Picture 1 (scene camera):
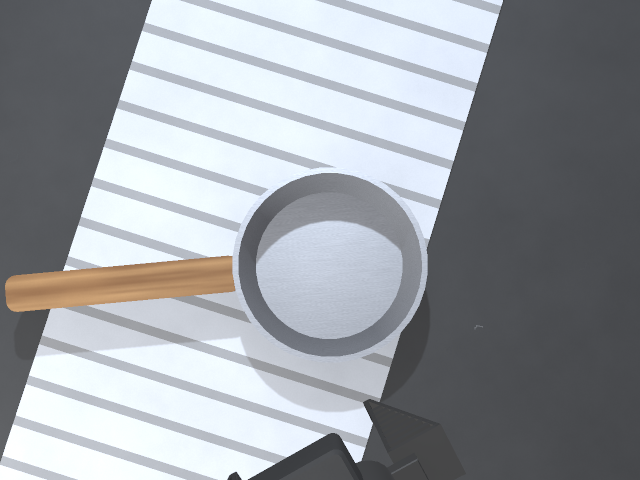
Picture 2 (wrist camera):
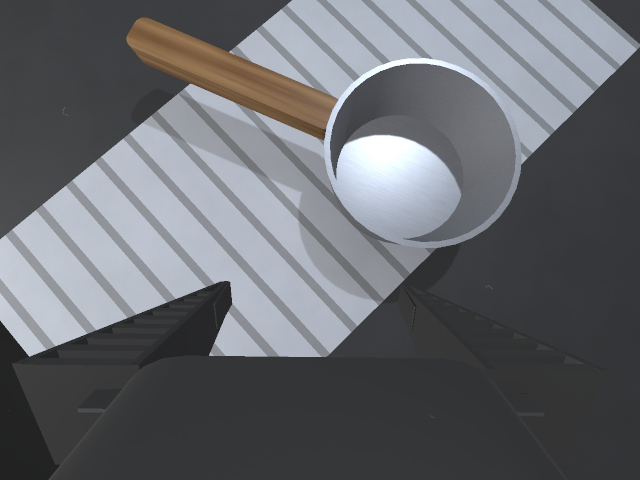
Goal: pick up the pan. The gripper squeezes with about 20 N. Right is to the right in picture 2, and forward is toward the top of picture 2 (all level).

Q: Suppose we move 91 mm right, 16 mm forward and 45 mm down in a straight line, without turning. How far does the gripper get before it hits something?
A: All the way
